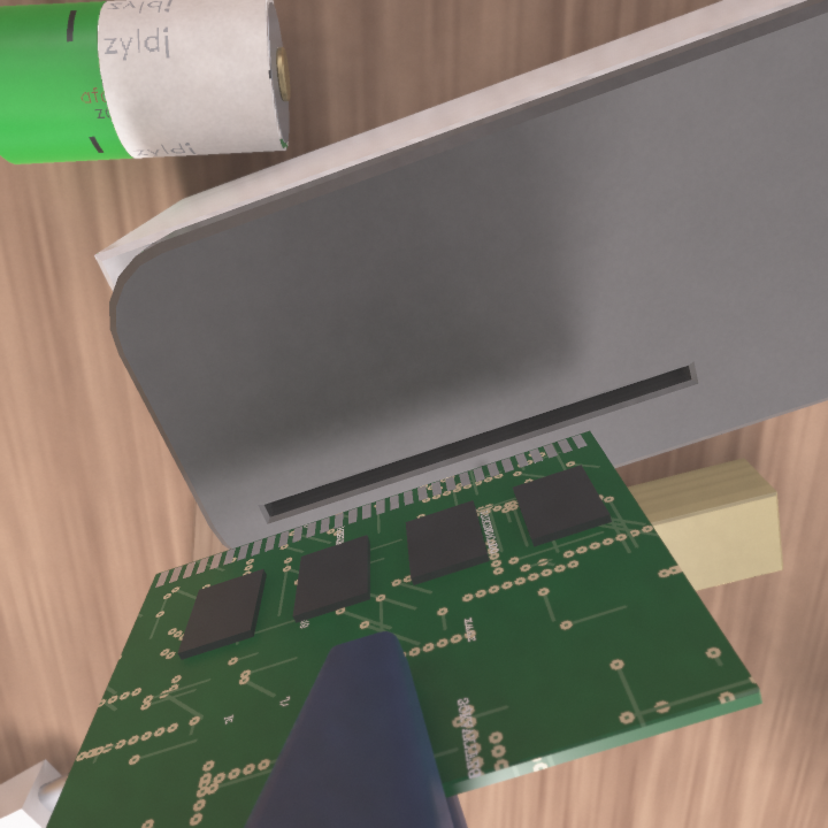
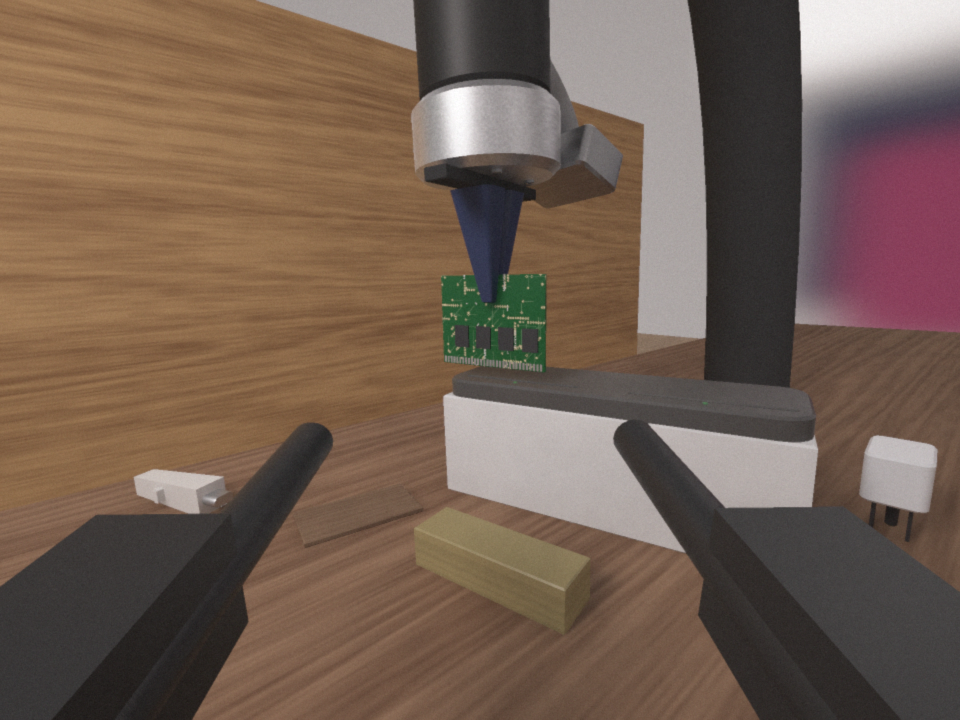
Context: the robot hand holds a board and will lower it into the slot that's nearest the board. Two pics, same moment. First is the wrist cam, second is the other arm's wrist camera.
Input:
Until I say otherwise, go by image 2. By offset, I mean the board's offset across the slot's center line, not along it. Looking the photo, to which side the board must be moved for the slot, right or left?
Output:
Right
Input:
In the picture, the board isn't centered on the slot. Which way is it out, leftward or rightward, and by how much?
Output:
Leftward, 15 mm
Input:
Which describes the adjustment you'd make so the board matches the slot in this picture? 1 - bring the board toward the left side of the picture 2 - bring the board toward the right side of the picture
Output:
2
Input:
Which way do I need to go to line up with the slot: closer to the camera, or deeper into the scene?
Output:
Closer to the camera.
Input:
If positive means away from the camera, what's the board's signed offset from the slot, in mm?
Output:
+7 mm
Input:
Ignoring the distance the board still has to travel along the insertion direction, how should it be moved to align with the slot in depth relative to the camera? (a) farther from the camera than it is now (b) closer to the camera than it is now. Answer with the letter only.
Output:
b
